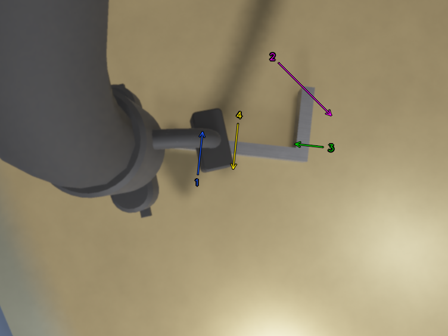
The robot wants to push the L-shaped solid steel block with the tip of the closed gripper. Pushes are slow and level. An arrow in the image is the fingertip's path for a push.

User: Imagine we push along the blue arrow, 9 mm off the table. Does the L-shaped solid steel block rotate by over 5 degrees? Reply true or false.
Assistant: true
